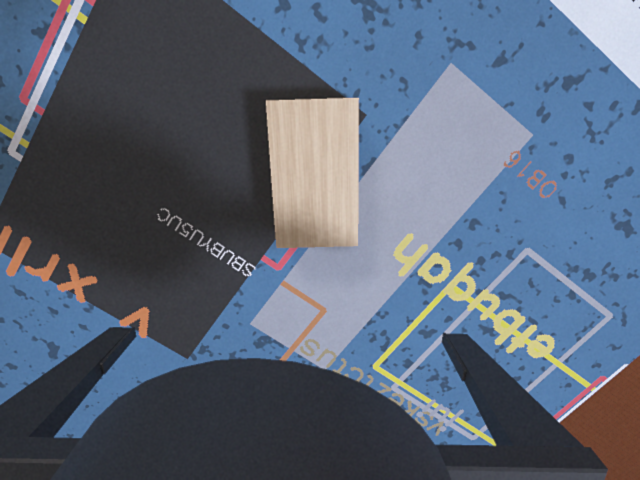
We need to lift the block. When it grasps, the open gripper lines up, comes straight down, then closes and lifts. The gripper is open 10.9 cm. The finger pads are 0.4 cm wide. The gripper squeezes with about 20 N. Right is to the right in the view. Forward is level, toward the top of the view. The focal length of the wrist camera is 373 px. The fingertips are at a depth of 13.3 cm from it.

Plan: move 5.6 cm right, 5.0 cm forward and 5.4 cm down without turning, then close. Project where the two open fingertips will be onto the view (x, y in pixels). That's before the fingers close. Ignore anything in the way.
[299, 168] and [541, 173]

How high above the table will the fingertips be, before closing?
1.1 cm

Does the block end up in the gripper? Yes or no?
No

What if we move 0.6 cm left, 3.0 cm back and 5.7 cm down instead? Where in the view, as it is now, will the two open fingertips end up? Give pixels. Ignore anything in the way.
[184, 320] and [391, 324]

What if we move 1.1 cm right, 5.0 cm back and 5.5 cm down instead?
[219, 356] and [422, 359]

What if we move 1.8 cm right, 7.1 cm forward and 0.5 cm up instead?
[151, 120] and [537, 128]

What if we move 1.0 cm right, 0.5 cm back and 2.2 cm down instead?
[186, 312] and [449, 317]

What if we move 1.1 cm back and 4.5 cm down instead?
[183, 298] and [410, 302]
